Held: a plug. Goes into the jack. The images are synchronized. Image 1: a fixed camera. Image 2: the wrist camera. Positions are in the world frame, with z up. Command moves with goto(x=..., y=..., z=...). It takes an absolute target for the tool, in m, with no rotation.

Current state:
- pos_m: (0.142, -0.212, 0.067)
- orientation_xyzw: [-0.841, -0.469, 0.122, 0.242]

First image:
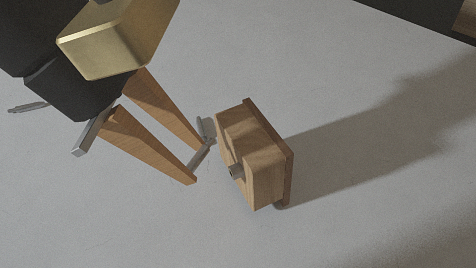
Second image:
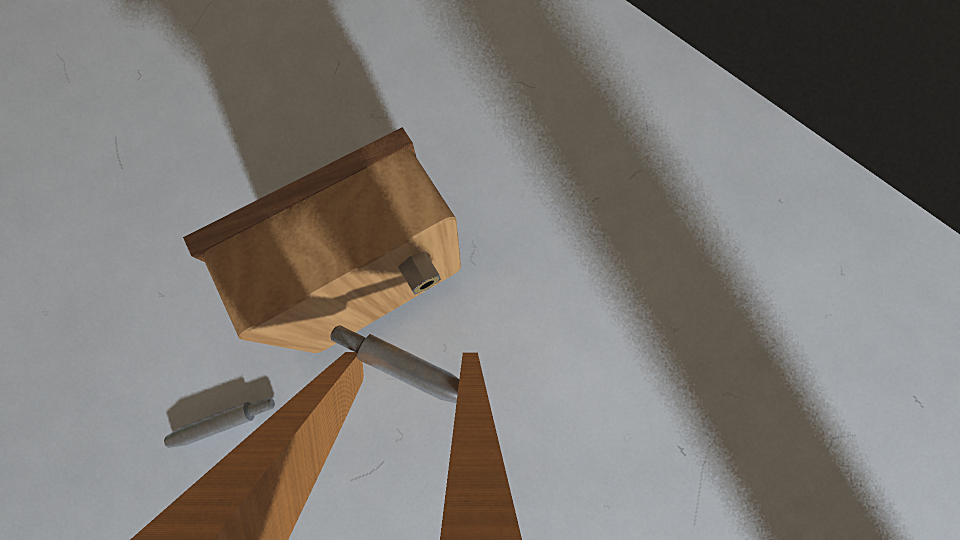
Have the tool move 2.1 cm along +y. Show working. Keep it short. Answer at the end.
Now at (0.142, -0.212, 0.067)
Move by (0.000, 0.021, 0.000)
x: 0.142 + 0.000 = 0.142
y: -0.212 + 0.021 = -0.191
z: 0.067 + 0.000 = 0.067
So: goto(x=0.142, y=-0.191, z=0.067)
